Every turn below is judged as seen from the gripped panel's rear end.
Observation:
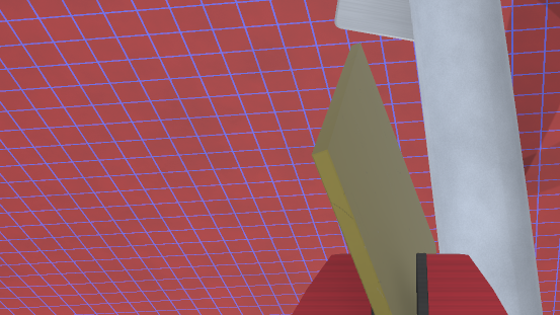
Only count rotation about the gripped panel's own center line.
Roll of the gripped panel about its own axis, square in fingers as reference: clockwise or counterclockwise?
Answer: Counterclockwise
